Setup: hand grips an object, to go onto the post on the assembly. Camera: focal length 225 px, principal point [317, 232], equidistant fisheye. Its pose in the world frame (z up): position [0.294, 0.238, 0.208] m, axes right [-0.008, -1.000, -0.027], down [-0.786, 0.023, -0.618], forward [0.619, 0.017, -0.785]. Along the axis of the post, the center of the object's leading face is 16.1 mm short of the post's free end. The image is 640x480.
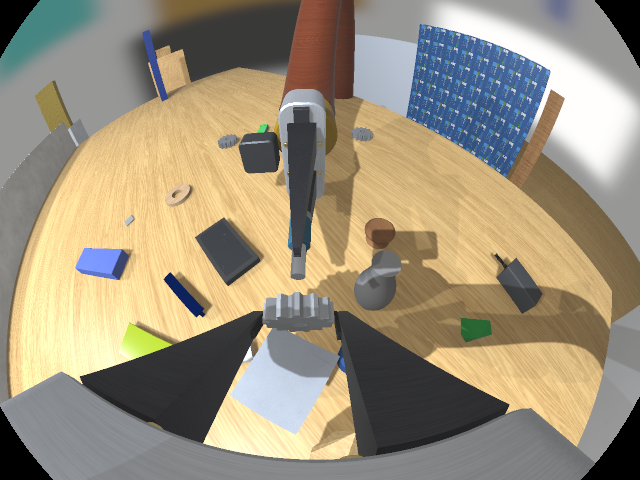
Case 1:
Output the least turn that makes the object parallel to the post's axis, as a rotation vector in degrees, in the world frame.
[0, 0, -2]
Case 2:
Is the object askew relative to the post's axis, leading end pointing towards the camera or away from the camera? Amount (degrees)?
0.0°
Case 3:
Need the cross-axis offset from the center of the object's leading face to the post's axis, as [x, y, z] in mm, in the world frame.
[-0.1, 0.2, 5.0]
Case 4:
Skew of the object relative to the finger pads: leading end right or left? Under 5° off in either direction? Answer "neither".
neither
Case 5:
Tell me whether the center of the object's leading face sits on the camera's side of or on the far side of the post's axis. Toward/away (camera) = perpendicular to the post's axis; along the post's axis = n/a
Far side
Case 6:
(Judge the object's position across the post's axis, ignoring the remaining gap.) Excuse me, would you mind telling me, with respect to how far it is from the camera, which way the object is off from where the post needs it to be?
Too far from the camera
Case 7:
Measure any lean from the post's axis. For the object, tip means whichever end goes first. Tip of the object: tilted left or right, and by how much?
Left by 2.1°
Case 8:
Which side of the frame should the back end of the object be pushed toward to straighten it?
Left
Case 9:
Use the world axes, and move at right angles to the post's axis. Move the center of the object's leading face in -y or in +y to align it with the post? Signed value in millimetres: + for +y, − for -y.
0
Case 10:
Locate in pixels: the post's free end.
[297, 276]
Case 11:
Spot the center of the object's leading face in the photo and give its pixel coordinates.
[298, 304]
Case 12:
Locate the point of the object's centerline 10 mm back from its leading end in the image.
[298, 320]
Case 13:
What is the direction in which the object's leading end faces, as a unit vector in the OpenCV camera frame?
[-0.04, -0.80, 0.60]
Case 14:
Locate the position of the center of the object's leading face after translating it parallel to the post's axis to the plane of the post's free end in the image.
[299, 280]
